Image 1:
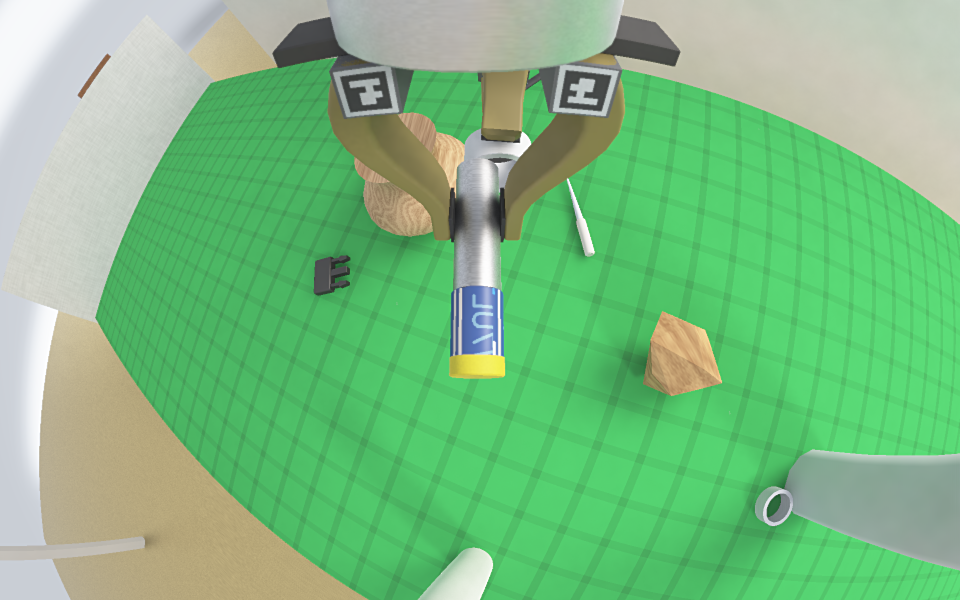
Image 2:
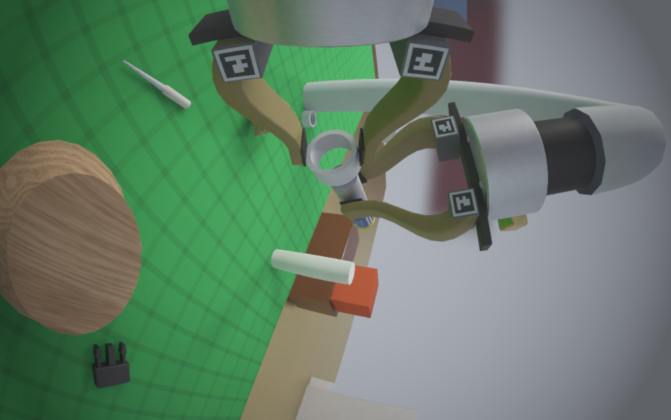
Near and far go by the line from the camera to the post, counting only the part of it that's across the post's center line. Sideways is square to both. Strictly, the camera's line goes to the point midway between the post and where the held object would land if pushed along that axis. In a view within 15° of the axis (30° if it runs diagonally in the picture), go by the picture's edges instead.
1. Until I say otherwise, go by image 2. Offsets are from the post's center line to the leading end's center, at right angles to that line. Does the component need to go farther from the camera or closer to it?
Closer to the camera, by 10.6 mm.
